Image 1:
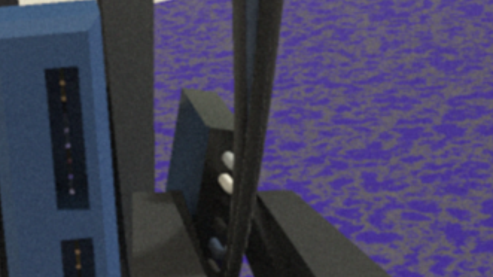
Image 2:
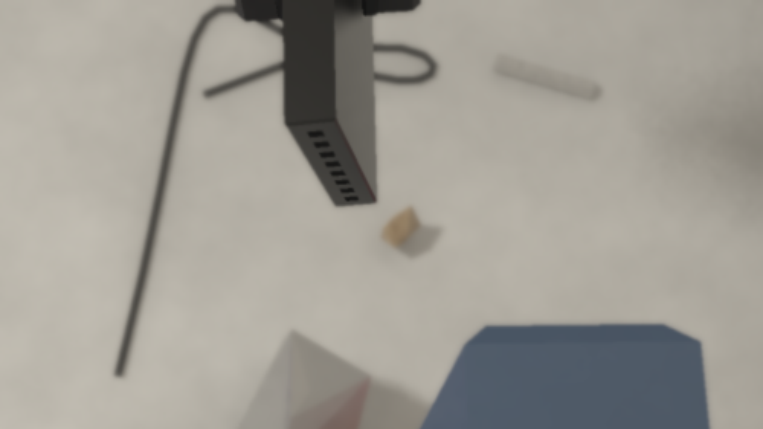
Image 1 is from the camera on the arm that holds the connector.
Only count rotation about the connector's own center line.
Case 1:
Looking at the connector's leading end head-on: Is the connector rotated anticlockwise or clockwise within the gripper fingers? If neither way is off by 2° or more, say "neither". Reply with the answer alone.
Anticlockwise
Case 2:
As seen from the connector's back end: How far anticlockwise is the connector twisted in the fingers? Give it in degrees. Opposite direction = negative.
-8
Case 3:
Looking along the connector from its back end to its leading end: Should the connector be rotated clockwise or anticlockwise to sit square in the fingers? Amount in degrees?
8° anticlockwise
